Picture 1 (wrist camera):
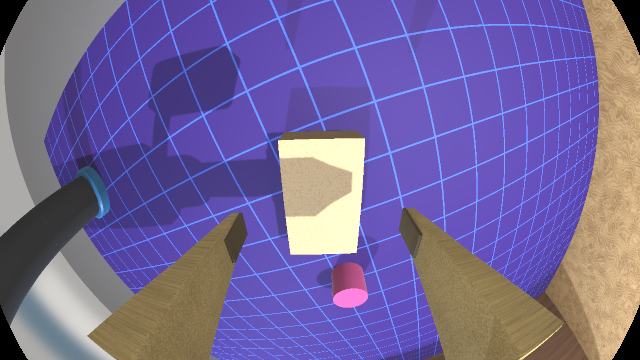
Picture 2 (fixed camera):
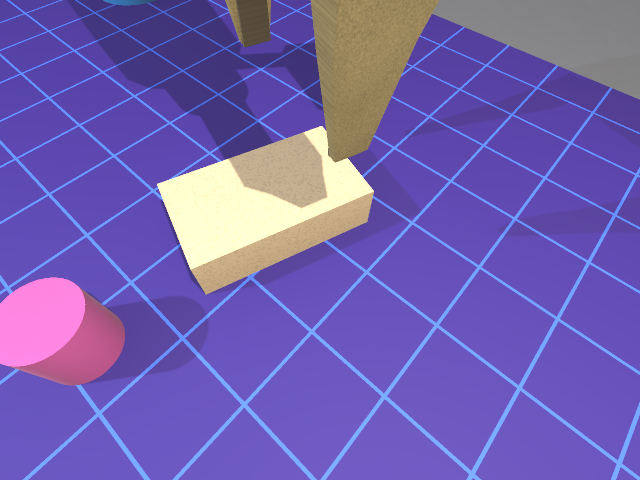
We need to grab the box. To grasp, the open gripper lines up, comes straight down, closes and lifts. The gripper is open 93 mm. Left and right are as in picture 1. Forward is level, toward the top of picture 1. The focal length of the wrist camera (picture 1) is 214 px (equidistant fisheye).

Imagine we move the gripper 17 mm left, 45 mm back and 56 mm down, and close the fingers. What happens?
The fingers miss it, and close on air.

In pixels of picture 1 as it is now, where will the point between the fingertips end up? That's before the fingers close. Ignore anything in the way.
(302, 227)
